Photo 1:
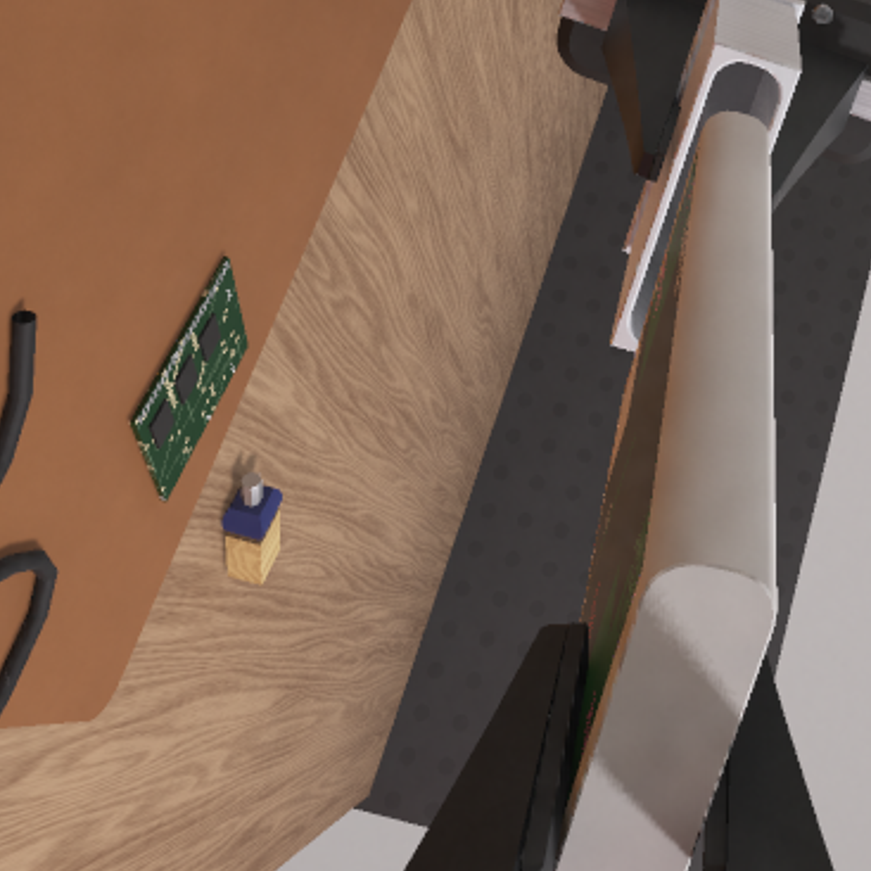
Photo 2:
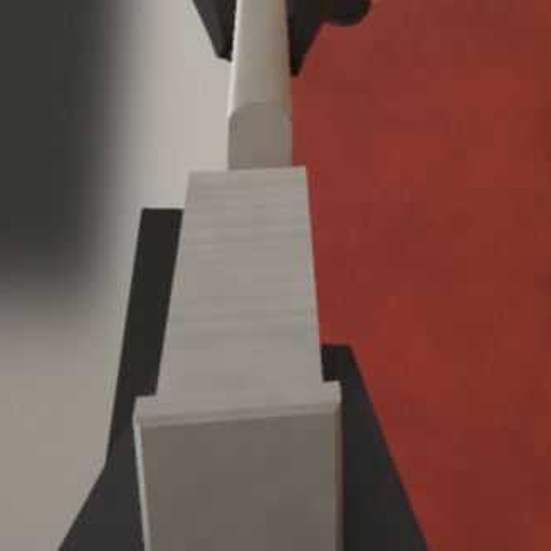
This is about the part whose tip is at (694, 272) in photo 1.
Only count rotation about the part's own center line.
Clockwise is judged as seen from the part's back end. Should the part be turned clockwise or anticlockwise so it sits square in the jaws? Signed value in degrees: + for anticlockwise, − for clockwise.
15
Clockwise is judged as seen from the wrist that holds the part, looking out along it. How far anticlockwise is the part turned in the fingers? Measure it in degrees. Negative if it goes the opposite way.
-15
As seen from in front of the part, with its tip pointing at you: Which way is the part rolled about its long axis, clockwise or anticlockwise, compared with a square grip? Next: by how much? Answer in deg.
15° anticlockwise
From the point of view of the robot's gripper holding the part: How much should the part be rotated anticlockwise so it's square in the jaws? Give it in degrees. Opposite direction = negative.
15
